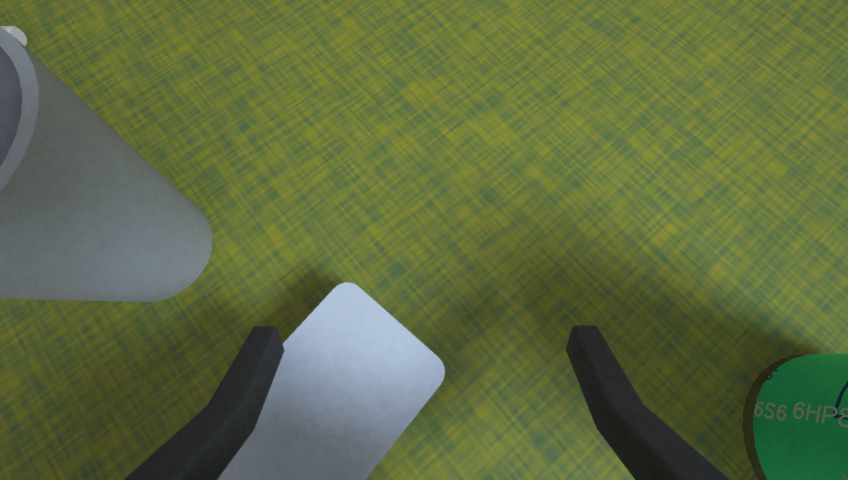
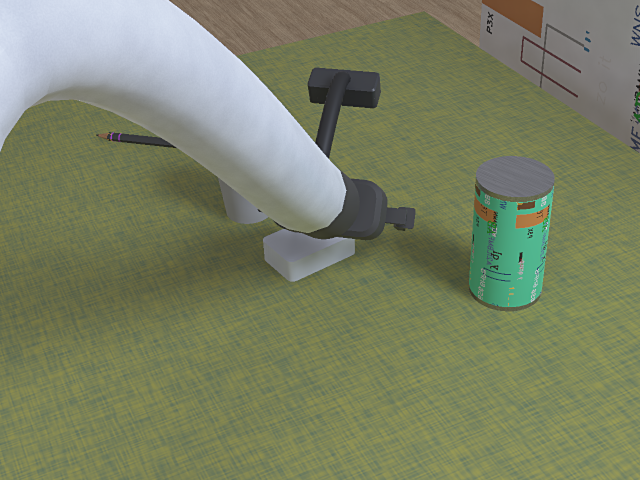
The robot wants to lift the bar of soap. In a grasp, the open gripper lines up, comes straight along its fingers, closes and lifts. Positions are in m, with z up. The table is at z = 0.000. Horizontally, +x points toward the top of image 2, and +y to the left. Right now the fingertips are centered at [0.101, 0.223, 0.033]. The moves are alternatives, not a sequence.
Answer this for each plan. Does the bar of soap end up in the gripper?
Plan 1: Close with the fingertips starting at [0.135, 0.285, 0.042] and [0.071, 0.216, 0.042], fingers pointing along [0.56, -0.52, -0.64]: No
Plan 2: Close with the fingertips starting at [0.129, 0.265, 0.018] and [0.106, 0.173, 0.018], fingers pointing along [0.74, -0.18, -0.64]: No
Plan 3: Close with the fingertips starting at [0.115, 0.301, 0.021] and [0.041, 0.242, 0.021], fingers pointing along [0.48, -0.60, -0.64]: Yes
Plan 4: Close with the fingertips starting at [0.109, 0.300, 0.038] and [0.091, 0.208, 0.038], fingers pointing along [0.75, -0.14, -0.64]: No
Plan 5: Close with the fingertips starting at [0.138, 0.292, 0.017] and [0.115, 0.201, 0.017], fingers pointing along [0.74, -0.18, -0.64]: No
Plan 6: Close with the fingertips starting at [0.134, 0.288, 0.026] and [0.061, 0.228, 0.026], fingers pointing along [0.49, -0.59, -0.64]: Yes
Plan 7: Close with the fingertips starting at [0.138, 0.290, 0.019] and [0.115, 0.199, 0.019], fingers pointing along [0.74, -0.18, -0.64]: No
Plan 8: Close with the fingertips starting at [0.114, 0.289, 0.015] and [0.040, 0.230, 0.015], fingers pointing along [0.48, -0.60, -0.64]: Yes
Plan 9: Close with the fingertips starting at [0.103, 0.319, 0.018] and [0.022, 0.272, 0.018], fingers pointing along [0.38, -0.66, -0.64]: No
